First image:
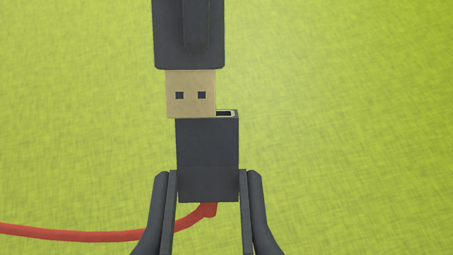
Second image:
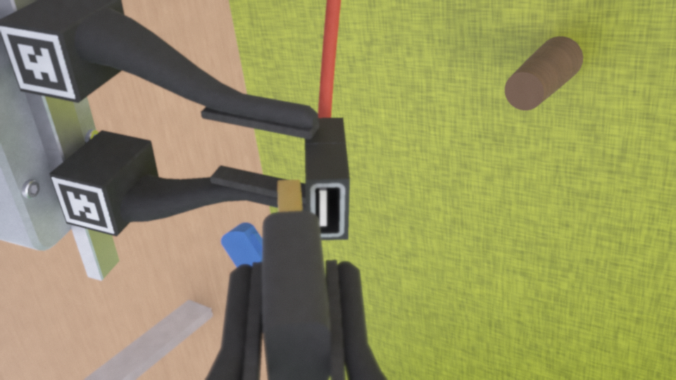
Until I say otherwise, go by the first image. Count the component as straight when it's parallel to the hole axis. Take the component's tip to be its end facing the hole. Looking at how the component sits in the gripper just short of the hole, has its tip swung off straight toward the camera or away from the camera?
Its tip has swung 3° toward the camera.

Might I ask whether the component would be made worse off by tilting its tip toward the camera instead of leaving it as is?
Yes

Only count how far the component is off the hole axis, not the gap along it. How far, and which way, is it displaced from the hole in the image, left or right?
4.0 mm left

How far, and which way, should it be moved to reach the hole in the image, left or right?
4.0 mm right

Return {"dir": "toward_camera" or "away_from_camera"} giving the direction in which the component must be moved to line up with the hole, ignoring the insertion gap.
{"dir": "away_from_camera"}

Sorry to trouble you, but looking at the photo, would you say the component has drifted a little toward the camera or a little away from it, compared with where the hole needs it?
toward
